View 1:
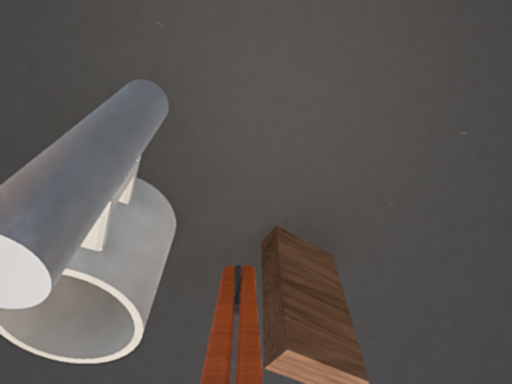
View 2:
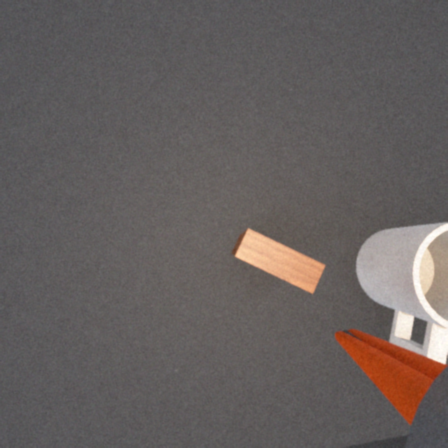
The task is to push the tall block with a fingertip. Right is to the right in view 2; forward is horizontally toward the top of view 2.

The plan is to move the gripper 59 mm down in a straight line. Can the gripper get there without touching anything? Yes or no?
Yes
